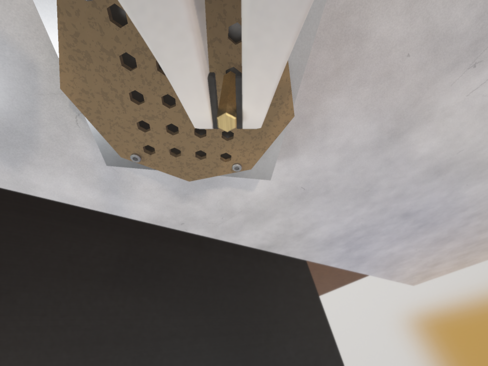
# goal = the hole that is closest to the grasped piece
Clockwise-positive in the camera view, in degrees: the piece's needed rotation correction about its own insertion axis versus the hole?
7.2°
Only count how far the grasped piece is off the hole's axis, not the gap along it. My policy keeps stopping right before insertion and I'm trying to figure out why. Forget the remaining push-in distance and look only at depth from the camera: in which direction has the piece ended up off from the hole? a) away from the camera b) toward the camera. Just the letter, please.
a
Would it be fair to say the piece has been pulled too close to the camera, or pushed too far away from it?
pushed
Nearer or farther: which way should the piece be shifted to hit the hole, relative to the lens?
Nearer
